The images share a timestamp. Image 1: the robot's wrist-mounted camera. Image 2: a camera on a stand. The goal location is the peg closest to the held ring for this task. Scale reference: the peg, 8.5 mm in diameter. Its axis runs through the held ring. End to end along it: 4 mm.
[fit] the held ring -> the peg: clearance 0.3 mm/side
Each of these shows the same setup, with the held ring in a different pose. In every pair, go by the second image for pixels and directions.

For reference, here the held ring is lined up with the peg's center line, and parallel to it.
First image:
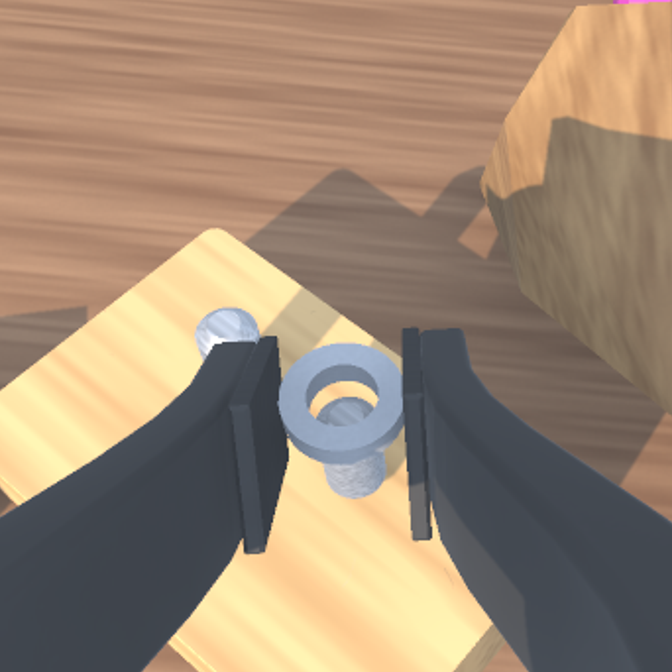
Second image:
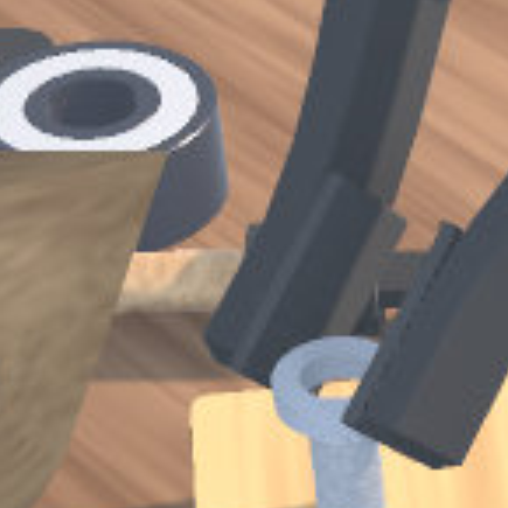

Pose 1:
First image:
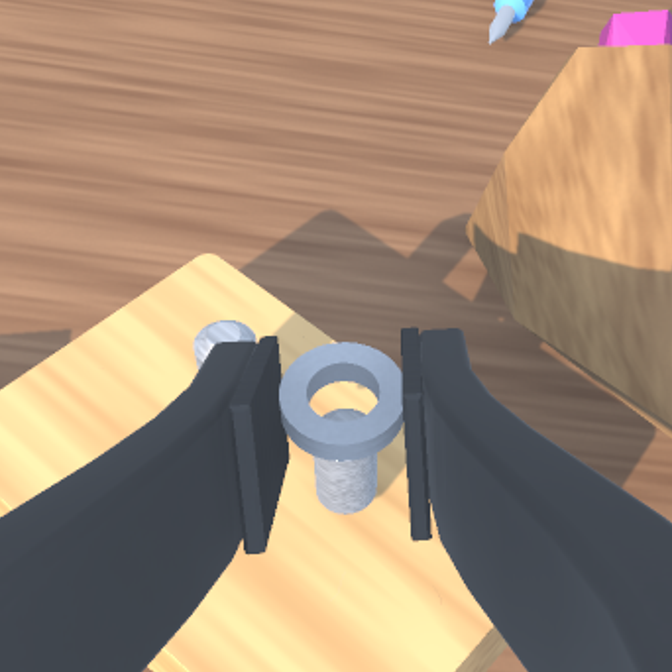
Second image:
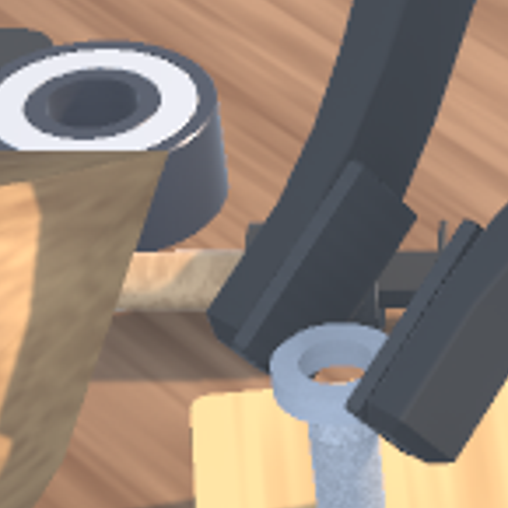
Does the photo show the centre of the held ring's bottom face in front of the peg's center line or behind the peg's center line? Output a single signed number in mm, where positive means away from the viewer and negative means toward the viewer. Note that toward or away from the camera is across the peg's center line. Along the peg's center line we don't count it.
0.0
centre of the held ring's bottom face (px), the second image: x=338, y=387
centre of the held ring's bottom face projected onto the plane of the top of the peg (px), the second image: x=341, y=410

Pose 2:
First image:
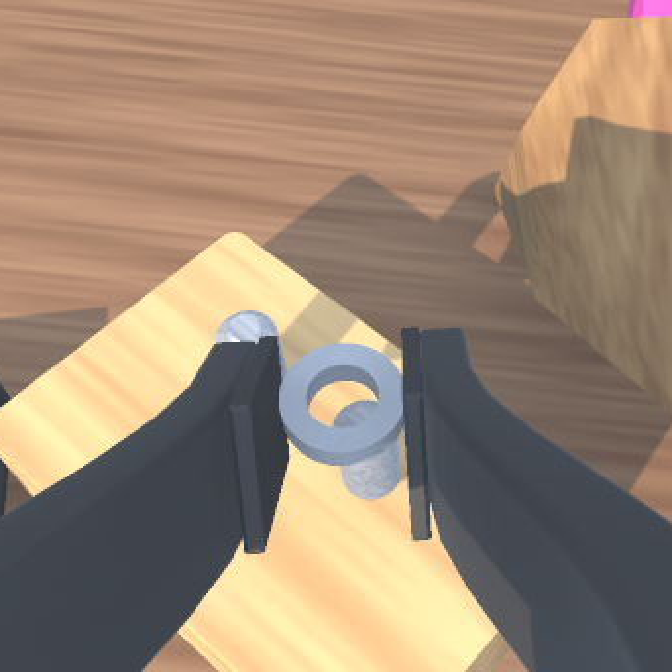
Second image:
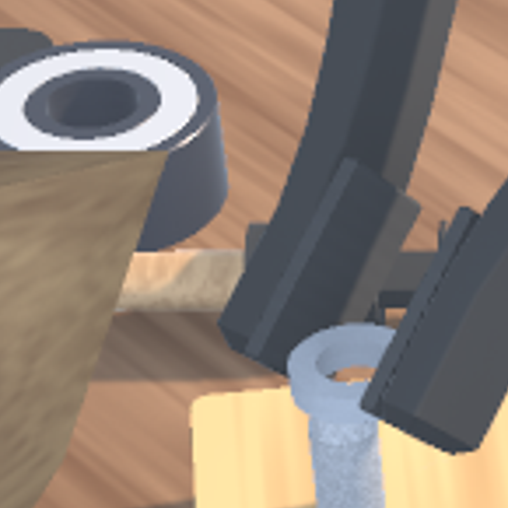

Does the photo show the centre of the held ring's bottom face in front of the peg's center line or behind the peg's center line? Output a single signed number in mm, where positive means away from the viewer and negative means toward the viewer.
-0.9
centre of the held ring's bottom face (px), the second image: x=356, y=387
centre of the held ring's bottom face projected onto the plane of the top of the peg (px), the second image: x=359, y=413

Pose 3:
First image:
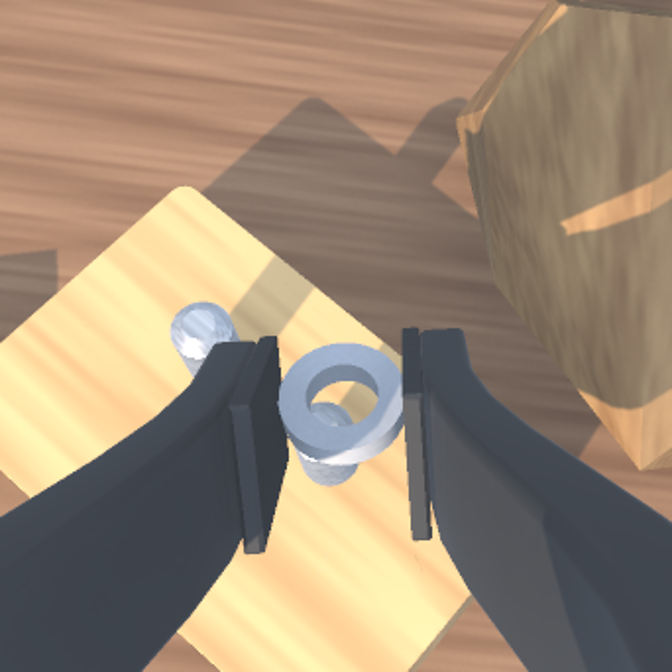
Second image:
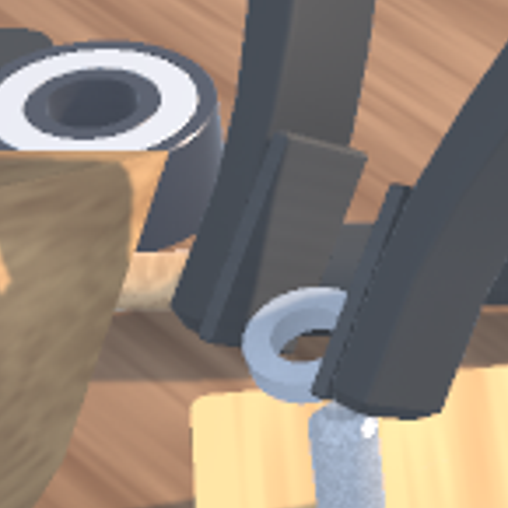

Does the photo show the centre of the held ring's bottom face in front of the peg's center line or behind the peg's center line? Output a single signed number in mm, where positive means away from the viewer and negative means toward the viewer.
2.7
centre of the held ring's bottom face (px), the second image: x=314, y=356
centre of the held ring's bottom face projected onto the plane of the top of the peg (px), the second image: x=319, y=399
